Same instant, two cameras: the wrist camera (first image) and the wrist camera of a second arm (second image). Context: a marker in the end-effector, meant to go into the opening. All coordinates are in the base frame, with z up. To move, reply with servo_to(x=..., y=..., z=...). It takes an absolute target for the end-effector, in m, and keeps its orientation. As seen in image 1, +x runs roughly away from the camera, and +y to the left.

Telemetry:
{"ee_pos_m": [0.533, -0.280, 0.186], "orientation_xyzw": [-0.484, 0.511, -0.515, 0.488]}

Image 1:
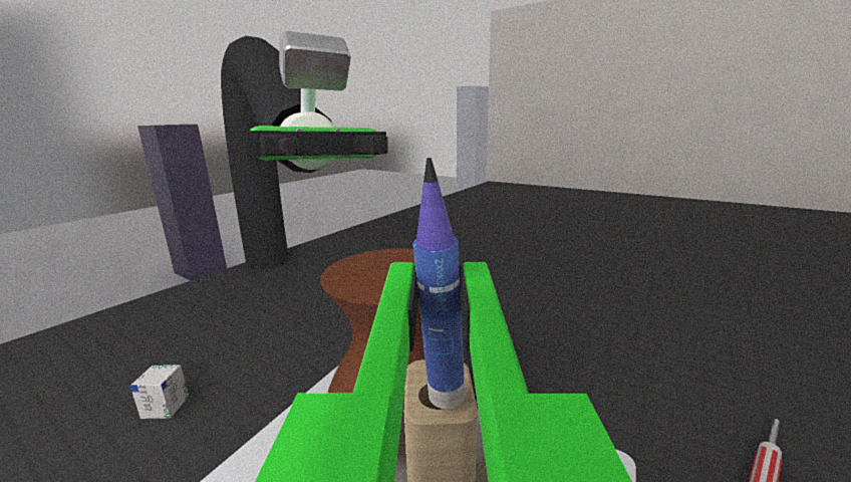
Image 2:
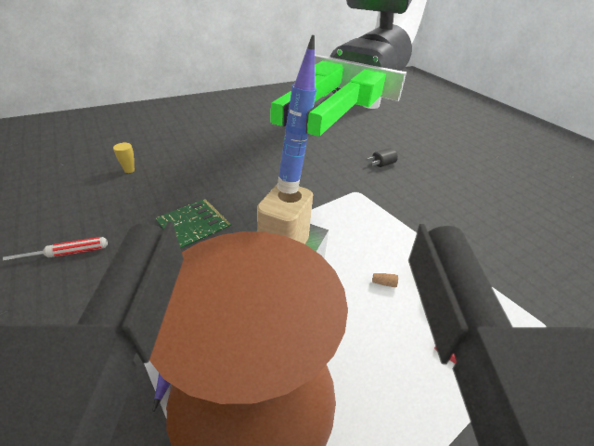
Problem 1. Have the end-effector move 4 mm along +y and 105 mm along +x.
servo_to(x=0.638, y=-0.276, z=0.186)
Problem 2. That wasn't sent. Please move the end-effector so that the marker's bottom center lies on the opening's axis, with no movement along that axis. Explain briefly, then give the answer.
Now at [0.533, -0.280, 0.186]
Move by [0.004, 0.004, 0.000]
x: 0.533 + 0.004 = 0.537
y: -0.280 + 0.004 = -0.276
z: 0.186 + 0.000 = 0.186
Answer: servo_to(x=0.537, y=-0.276, z=0.186)
